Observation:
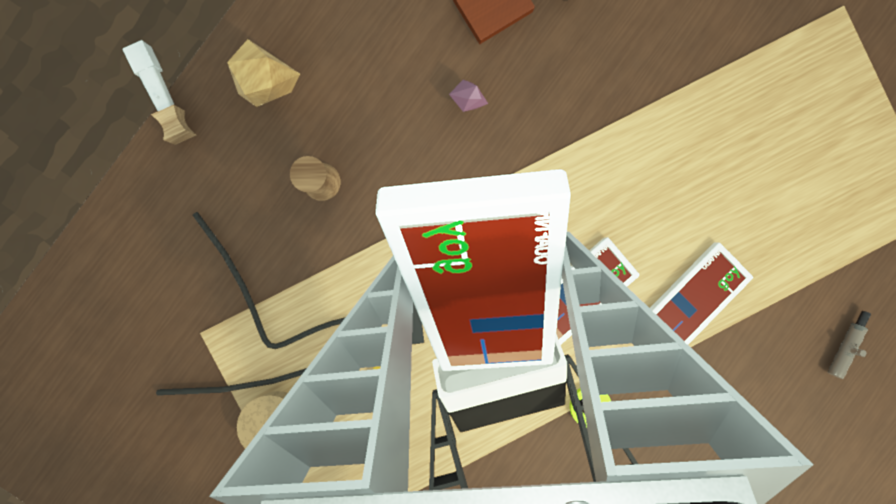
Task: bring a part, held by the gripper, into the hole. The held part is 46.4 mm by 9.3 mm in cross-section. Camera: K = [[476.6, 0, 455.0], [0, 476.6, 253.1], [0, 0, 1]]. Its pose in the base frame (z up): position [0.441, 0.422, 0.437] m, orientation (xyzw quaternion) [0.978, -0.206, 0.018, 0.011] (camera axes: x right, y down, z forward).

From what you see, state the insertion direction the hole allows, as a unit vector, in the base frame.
[-0.05, -0.63, -0.78]
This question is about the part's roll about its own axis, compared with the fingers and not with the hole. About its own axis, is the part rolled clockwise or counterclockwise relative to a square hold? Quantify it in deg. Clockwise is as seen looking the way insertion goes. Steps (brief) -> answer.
Across its tip, its midline runs from (443, 361) to (549, 354)
Square in the fingers, that would run from (443, 361) to (549, 354)
So it's rolled about 0°
Final answer: 0°
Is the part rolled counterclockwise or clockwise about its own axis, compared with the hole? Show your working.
Across its tip, its midline runs from (443, 361) to (549, 354)
Matched to the hole, that would run from (444, 370) to (547, 344)
So it's rolled about 11° clockwise
Final answer: clockwise
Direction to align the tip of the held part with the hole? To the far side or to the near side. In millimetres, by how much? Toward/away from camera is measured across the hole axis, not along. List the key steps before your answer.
Tip at (495, 357), hole at (497, 362)
Gap along the axis ≈ 3.2 mm
Pushed straight in, it lands at (496, 360)
Its miss has a component of 1.9 px to the far side
Scale that way ≈ 2.21 px/mm
Offset = 1.9 / 2.21 = 0.9 mm
Final answer: near side, 0.9 mm
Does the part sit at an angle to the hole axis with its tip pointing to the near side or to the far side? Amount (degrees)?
far side, 3°
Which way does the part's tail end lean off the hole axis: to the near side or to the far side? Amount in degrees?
near side, 3°
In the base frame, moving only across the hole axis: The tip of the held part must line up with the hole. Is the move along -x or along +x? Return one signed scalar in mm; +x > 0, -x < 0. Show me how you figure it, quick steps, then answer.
Move right ≈ 0.3 mm, along [0.98, -0.16, 0.06]
Move to the far side ≈ -0.9 mm, along [0.17, 0.76, -0.63]
x: 0.3 × 0.98 + -0.9 × 0.17 = 0.1 mm
Final answer: +0.1
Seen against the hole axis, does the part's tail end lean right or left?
right
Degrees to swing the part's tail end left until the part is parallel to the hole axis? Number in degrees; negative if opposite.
+2
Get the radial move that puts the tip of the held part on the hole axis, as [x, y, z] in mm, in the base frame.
[0.1, -0.7, 0.6]
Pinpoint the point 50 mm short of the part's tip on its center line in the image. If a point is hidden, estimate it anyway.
(487, 300)
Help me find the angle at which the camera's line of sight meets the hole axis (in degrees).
24°
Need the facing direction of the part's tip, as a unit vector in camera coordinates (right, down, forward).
[0.13, 0.56, 0.82]
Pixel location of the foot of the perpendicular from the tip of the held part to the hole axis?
(497, 359)
